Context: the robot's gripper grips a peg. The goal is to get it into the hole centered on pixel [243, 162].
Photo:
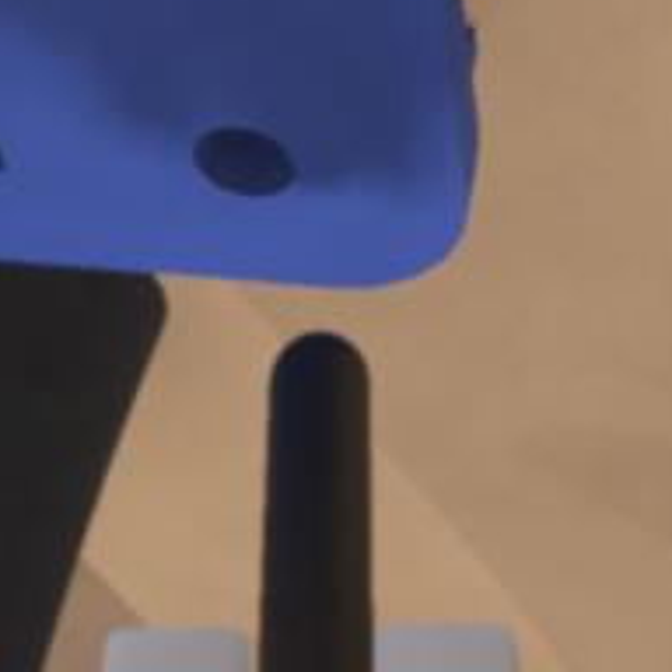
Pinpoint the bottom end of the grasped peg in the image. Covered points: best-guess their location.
(320, 342)
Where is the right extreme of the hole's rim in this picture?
(294, 176)
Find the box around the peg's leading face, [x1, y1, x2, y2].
[297, 327, 343, 356]
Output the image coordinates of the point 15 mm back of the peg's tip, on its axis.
(317, 546)
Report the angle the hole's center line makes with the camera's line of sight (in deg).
53
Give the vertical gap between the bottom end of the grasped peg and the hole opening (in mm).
11.2
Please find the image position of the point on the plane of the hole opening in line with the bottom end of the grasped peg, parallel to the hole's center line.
(352, 210)
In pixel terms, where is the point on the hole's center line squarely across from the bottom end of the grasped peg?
(204, 292)
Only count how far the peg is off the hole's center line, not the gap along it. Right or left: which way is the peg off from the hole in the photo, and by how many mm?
Right, 8.5 mm
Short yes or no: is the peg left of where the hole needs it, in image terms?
No
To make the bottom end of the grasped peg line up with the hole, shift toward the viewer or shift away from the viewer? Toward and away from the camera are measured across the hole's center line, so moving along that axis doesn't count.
Toward
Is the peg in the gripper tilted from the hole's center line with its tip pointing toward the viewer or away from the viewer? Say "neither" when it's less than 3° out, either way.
Away
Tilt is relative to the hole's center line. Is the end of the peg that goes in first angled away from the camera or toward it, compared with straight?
away
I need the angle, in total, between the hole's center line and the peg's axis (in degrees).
12
